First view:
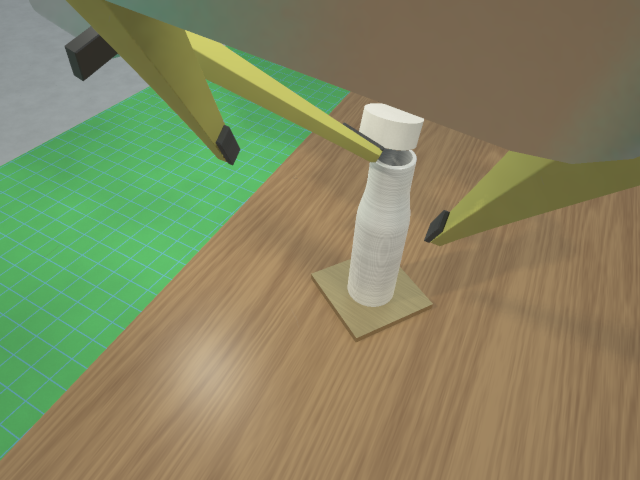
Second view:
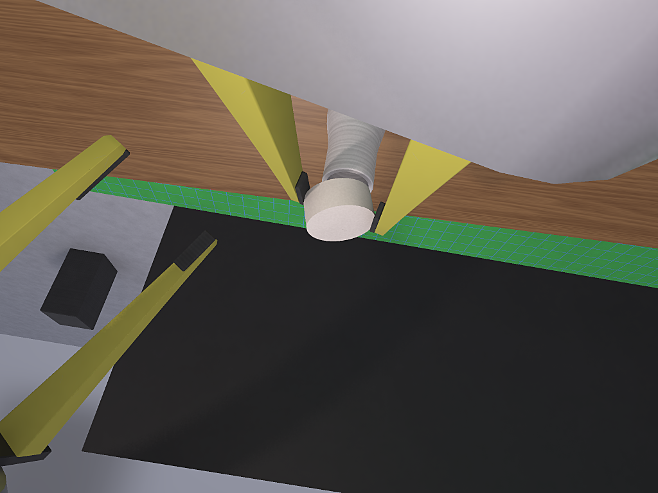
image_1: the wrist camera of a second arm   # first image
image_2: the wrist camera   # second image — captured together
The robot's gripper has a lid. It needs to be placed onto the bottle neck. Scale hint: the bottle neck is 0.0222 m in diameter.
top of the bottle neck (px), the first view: (394, 155)
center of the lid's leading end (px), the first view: (387, 139)
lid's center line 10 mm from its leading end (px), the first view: (392, 118)
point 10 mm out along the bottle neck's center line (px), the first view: (397, 137)
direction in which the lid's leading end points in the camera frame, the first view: [-0.17, 0.85, 0.49]
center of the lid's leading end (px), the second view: (336, 197)
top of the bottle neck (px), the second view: (347, 185)
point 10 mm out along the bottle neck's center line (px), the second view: (344, 204)
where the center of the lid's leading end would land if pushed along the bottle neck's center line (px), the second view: (339, 179)
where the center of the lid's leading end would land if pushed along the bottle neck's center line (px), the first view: (384, 156)
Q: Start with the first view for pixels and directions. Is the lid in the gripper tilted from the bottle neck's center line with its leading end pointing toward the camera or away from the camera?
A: toward
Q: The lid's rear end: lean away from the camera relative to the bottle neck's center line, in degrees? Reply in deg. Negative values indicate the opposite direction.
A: 14
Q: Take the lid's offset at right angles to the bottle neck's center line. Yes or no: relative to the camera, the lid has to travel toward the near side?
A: No
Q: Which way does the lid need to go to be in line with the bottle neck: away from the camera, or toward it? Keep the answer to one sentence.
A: It needs to go away from the camera.
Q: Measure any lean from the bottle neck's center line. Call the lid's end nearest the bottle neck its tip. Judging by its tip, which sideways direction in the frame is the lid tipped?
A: Left
